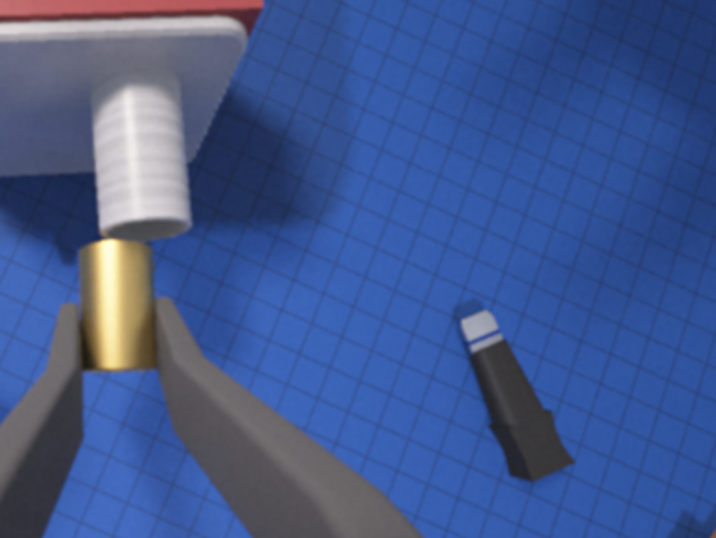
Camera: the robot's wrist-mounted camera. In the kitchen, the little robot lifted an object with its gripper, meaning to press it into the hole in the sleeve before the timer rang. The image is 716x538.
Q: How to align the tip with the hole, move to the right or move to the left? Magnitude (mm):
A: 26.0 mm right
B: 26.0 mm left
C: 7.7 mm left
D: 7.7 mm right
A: D
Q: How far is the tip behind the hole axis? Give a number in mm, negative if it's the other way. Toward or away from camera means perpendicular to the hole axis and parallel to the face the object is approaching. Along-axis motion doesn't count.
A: 7.1
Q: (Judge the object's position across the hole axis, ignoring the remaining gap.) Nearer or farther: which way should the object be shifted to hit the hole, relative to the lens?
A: Nearer
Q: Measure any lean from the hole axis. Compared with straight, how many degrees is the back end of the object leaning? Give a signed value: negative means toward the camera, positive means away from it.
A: -3°
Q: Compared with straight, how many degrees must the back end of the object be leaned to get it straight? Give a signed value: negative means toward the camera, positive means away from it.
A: +3°
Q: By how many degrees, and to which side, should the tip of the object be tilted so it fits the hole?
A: 2° to the left
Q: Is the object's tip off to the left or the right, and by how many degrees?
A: The right, 2°
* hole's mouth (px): (145,231)
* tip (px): (116,251)
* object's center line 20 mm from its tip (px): (118,329)
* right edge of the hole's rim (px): (185,228)
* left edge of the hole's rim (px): (106,234)
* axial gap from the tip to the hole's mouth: 2.9 mm
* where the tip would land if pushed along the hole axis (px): (115,240)
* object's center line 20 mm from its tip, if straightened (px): (121,329)
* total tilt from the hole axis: 4°
